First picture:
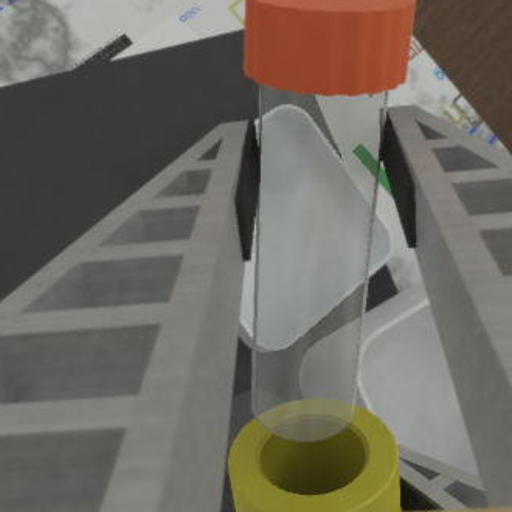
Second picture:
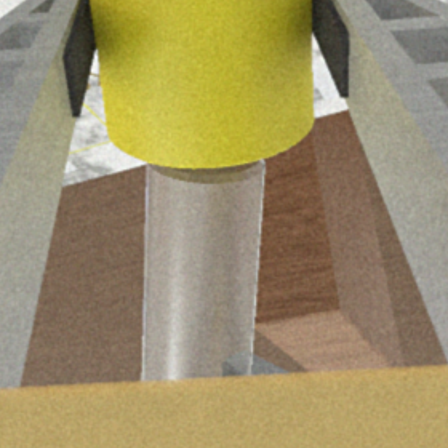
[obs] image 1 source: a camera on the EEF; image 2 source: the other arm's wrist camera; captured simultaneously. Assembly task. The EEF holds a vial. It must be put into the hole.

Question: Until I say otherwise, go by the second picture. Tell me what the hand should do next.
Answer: Swing the vial's back end 6° right and 5° away from the camera, pivoting on its tip. Move the vial 1 mm right and 3 mm toward the camera. Then slide it straight in.
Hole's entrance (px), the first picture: [312, 451]
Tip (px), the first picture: [302, 409]
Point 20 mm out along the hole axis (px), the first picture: [302, 356]
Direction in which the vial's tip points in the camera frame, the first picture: [-0.03, 0.89, 0.45]
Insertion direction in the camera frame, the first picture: [0.11, 0.89, 0.44]
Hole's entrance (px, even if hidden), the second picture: [209, 121]
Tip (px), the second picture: [205, 153]
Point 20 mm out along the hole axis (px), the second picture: [218, 242]
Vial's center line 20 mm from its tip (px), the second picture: [200, 273]
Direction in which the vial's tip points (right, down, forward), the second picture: [0.02, -0.96, -0.27]
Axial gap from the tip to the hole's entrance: 7 mm
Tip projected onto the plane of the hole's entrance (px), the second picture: [202, 113]
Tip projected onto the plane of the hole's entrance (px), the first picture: [305, 439]
